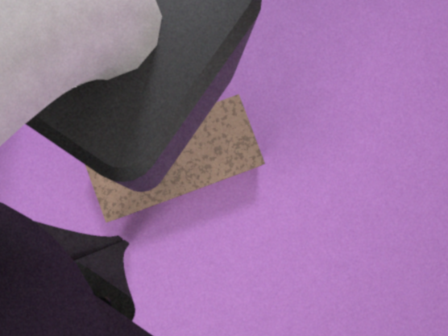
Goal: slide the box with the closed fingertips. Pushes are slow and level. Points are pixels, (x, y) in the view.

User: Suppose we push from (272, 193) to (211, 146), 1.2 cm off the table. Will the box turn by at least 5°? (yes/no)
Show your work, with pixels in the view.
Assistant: In the view, it goes mostly left.
The center of mass is at (174, 160).
The push's line passes above the center of mass.
Pushing left, above the center of mass, turns it counterclockwise.
Answer: yes
